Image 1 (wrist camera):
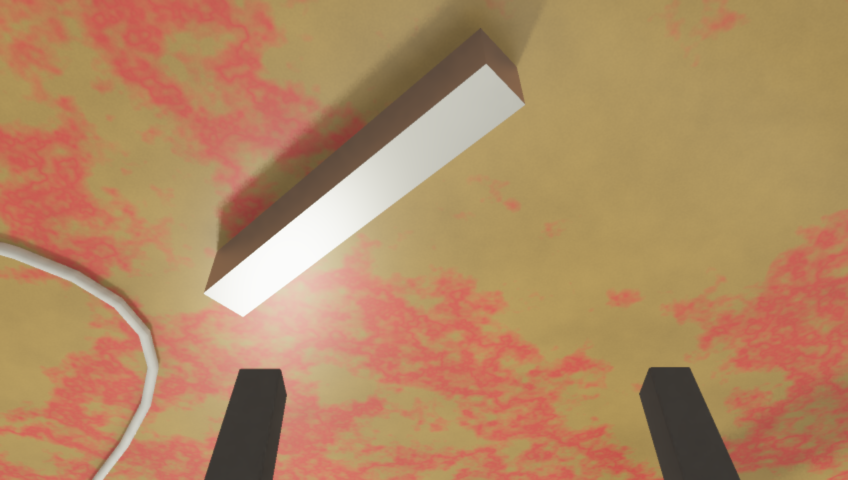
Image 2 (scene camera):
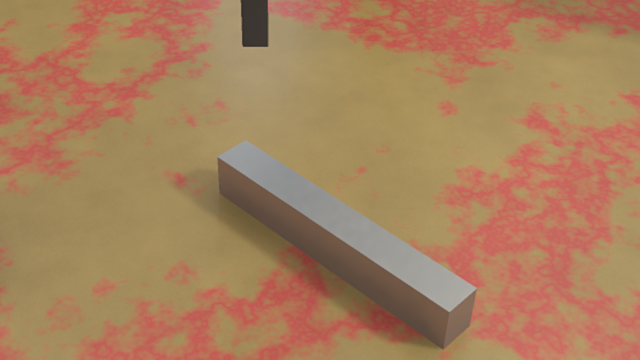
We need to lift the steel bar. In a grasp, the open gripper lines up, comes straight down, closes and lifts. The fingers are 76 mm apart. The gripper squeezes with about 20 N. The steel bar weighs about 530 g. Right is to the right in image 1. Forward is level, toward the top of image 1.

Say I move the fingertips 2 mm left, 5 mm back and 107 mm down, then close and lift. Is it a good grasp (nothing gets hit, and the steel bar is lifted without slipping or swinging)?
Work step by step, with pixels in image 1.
Open fingertips: (325, 123) and (553, 123)
Their height above the table: 16 mm
Way in: clear.
The fingers overlap it by 8 mm from their tips.
Width at the pads: 37 mm
Once gripped, the pads press on it about 20° from head-on.
Weight: about 530 g
Center of mass: (347, 189), 45 mm horizontally from the middle of where it's gripped
That's more twist than the pads can resist.
Answer: No

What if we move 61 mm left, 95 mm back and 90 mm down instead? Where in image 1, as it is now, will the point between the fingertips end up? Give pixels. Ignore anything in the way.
(292, 336)

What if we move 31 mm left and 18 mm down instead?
(324, 317)
